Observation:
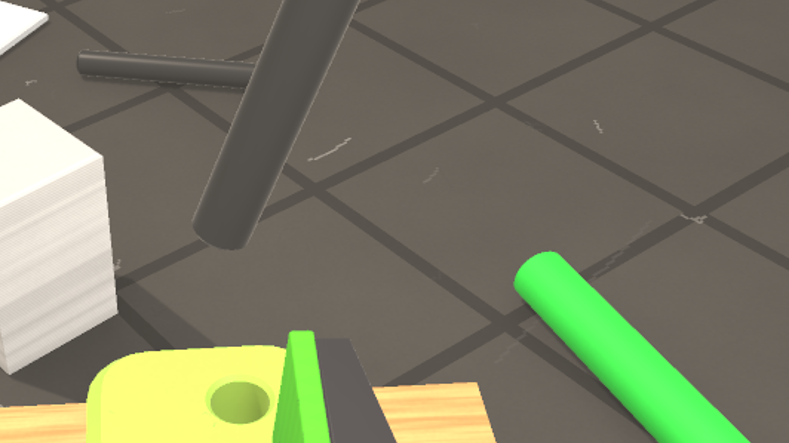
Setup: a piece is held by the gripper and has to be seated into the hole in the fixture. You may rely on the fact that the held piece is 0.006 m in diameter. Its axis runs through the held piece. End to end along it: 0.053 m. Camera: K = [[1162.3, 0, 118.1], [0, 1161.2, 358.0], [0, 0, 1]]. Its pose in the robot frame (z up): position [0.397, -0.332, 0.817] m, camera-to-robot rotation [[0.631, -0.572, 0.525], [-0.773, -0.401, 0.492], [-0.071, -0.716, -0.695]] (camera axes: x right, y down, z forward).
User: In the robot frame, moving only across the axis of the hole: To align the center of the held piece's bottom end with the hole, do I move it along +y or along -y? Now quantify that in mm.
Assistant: -y, 5.7 mm
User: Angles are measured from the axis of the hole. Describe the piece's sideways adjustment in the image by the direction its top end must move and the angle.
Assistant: Left, 20.1°
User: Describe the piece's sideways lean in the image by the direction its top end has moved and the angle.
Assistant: Right, 20.1°
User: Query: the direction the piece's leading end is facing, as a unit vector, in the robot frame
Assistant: [-0.23, 0.26, -0.94]
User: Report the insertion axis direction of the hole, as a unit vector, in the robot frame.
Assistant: [0.00, 0.00, -1.00]
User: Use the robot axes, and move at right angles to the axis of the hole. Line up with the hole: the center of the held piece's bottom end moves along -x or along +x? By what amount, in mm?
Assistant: -x, 4.3 mm
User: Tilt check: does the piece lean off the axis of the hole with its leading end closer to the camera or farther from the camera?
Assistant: closer
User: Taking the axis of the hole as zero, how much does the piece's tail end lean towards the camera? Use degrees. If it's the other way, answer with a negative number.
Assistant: -2.1
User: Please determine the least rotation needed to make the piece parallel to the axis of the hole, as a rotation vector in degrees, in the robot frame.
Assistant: [-15, -13, 0]
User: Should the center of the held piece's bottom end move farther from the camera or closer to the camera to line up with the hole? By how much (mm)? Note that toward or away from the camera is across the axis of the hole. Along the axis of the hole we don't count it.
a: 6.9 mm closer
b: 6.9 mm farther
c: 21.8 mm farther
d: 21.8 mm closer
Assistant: a
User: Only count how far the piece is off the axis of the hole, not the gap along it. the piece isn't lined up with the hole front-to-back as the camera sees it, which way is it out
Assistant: back, away from the camera
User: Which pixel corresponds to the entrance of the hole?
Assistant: [240, 398]
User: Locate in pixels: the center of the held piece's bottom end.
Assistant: [218, 235]
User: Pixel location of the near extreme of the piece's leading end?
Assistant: [218, 249]
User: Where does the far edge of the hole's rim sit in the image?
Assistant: [239, 377]
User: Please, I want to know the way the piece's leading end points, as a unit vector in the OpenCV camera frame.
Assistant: [-0.28, 0.70, 0.66]
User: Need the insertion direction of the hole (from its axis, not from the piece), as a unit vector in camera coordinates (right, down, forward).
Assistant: [0.07, 0.72, 0.69]
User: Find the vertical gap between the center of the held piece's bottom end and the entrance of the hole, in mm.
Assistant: 16.5 mm
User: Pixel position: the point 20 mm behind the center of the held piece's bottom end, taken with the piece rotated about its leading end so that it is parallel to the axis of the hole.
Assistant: [215, 55]
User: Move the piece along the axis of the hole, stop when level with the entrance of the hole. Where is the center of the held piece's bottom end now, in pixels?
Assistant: [220, 353]
